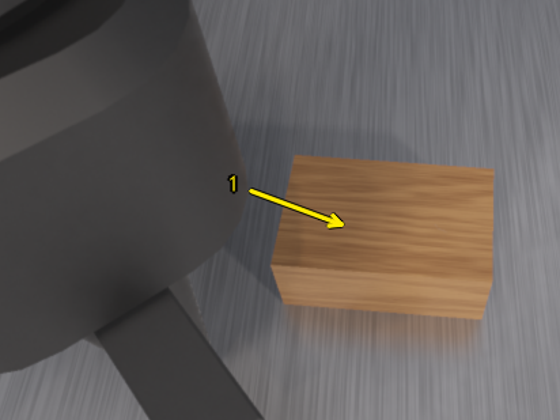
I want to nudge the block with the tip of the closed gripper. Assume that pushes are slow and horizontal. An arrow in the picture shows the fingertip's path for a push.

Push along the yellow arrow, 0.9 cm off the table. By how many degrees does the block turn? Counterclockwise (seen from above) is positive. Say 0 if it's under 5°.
0
